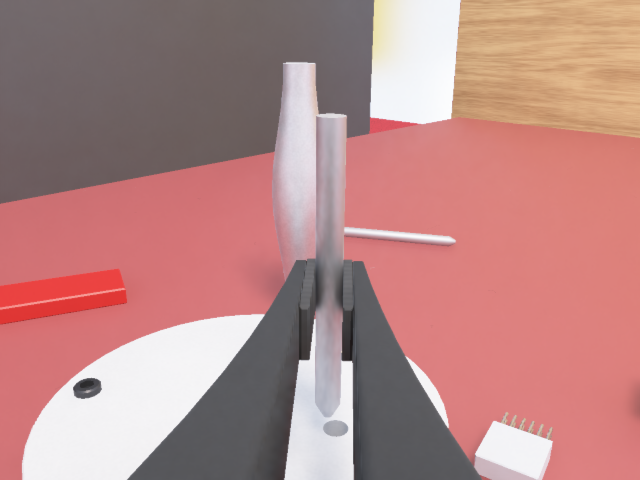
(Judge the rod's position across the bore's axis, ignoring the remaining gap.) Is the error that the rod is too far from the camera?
No
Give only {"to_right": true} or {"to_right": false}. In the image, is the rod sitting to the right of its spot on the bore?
{"to_right": false}
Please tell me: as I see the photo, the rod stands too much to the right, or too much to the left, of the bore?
Too much to the left
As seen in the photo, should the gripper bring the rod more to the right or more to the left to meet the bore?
It should bring it more to the right.
